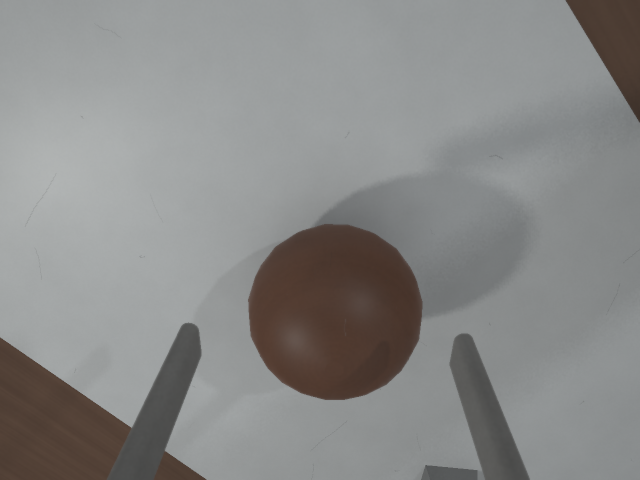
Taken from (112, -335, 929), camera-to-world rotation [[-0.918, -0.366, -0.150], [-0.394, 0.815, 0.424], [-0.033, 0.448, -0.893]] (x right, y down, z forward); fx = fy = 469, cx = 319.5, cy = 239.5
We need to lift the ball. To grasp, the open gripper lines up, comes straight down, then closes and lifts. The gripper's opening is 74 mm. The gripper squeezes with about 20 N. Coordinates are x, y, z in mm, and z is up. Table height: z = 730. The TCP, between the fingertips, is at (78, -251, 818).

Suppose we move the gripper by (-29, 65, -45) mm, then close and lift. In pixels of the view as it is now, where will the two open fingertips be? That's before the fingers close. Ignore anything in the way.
(247, 400) and (411, 407)

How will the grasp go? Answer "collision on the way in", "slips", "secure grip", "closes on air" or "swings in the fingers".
closes on air

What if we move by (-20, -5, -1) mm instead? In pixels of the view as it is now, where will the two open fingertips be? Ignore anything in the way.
(269, 348) and (516, 358)

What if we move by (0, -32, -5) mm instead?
(239, 243) and (506, 252)

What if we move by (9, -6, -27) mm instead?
(200, 267) and (418, 275)

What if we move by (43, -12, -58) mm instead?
(143, 184) and (335, 190)

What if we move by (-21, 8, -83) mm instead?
(284, 252) and (442, 258)

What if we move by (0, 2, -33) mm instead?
(223, 285) and (427, 293)

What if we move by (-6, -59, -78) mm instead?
(310, 110) and (498, 115)
